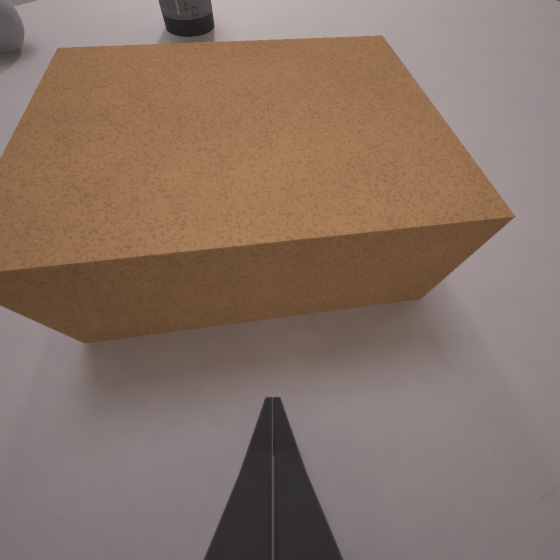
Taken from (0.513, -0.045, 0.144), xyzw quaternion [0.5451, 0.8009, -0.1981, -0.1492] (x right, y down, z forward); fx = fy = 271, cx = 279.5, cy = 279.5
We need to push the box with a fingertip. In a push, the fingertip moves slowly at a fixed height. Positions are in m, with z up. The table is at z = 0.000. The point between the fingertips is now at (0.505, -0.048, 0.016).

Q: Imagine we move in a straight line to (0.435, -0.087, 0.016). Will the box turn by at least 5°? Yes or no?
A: No

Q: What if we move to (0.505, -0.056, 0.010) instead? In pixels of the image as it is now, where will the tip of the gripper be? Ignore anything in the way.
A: (256, 397)
